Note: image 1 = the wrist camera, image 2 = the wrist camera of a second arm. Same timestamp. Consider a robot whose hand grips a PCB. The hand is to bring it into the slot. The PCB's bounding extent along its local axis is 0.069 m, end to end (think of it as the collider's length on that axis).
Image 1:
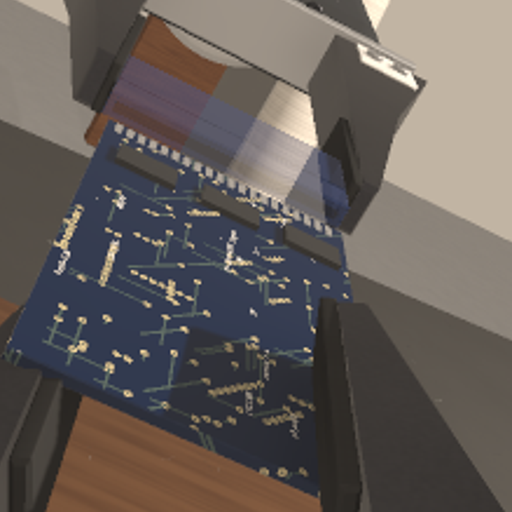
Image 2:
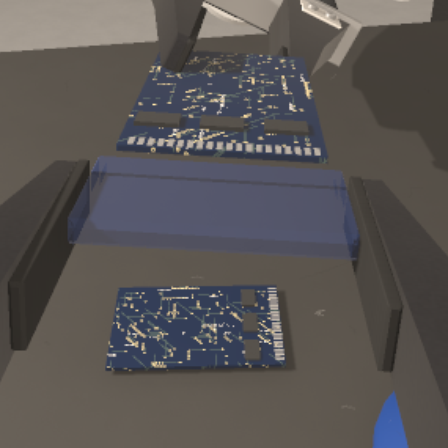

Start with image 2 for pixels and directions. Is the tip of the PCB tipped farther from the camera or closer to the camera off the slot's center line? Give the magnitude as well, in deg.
0°

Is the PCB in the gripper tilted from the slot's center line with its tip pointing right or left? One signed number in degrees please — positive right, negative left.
0

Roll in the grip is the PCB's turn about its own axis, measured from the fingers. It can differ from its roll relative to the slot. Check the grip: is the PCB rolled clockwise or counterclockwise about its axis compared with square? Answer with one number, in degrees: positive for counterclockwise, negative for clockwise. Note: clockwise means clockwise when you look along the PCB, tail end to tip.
-23

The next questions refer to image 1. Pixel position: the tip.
(225, 180)

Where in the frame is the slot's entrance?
(227, 161)

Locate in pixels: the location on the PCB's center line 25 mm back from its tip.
(219, 247)

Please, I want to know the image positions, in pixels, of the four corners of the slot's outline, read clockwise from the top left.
(116, 100), (339, 210), (333, 219), (111, 110)

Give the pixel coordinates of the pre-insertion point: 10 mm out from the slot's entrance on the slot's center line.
(225, 183)

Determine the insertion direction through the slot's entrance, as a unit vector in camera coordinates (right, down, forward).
[0.01, -0.36, 0.93]

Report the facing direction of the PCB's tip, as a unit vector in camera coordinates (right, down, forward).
[0.01, -0.36, 0.93]

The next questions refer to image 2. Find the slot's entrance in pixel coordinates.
(220, 173)

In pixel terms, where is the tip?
(222, 154)

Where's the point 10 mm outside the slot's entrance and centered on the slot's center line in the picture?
(222, 151)

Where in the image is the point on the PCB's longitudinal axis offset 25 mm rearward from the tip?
(226, 109)

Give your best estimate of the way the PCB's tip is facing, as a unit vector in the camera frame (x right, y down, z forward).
[0.00, 0.30, -0.95]

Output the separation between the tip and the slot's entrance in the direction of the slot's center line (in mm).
8.6

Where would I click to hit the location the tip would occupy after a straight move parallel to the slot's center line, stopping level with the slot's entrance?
(220, 173)

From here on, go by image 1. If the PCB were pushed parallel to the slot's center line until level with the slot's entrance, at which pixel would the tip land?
(227, 161)
